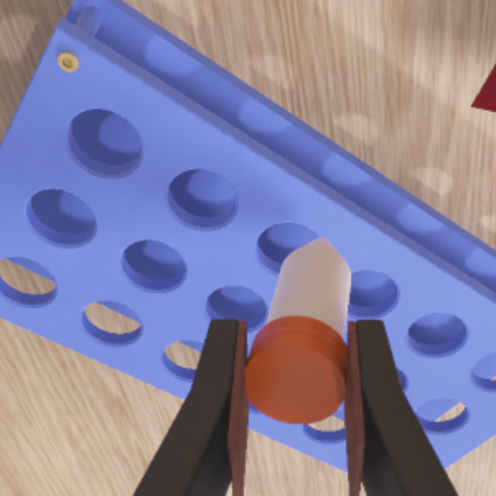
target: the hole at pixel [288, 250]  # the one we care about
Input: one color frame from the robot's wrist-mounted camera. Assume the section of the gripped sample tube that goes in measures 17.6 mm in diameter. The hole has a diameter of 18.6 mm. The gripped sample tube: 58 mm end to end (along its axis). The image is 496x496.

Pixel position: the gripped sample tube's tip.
[322, 244]
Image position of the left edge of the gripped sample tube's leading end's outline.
[313, 244]
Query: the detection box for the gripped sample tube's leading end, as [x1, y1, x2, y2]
[313, 237, 330, 252]
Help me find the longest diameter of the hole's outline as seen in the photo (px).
65
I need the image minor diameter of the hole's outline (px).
52
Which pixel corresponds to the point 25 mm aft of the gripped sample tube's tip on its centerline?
[311, 297]
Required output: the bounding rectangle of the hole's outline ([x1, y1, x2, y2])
[256, 224, 321, 276]
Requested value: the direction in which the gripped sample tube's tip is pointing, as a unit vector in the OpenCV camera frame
[0.12, -0.62, 0.78]
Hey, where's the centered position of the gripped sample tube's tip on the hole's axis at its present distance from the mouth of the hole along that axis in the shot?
[287, 277]
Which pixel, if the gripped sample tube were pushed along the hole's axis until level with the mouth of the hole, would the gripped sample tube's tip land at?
[322, 218]
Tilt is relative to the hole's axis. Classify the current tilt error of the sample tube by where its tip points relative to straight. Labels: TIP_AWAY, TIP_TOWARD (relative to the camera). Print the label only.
TIP_AWAY
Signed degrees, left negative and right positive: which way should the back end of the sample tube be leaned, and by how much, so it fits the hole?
+6°
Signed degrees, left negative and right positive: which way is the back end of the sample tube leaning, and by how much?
-6°
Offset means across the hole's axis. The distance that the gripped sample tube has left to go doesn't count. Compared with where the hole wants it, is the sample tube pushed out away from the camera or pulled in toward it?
Pulled in
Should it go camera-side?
No.
